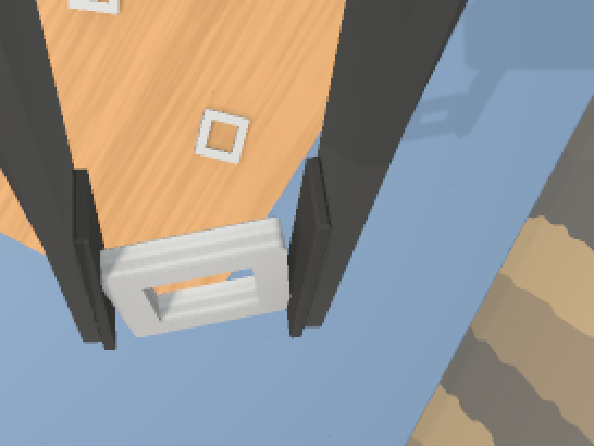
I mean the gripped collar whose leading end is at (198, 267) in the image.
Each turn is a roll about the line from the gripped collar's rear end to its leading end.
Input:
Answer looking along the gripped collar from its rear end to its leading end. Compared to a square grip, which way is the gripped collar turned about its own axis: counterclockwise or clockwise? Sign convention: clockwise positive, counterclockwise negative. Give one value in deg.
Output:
-8
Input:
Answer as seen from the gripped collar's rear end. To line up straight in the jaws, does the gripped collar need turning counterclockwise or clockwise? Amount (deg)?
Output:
Clockwise, 8°
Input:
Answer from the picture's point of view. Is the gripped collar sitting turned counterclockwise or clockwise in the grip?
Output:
Counterclockwise
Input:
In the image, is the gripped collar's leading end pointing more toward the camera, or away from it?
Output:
Away
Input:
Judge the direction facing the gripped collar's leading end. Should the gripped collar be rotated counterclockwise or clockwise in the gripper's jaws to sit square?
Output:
Counterclockwise
